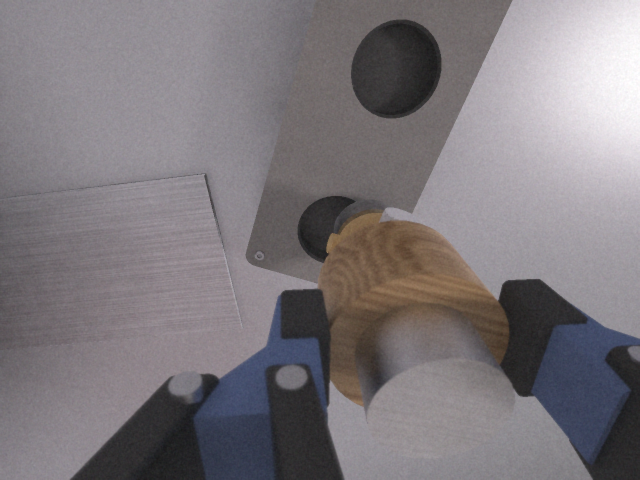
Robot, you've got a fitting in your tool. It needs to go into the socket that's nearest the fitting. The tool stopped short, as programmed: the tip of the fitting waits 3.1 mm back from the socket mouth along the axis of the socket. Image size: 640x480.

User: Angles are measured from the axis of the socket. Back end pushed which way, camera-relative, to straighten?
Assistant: Toward the camera.
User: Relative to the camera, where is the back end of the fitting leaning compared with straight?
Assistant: Away from the camera
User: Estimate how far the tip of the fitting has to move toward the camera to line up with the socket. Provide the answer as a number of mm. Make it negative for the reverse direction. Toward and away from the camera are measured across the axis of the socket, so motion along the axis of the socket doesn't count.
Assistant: -1
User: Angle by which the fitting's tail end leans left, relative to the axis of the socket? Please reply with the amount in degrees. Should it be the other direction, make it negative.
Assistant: -2
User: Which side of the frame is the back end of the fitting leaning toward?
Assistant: Right
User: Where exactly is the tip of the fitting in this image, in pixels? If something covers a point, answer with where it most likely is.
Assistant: (364,226)
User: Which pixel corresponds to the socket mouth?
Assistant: (334,231)
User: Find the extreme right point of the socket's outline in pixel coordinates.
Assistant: (368,223)
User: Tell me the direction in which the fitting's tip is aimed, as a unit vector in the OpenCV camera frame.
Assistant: [-0.02, -0.46, 0.89]
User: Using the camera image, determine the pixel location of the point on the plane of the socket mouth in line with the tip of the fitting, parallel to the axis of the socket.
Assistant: (363,223)
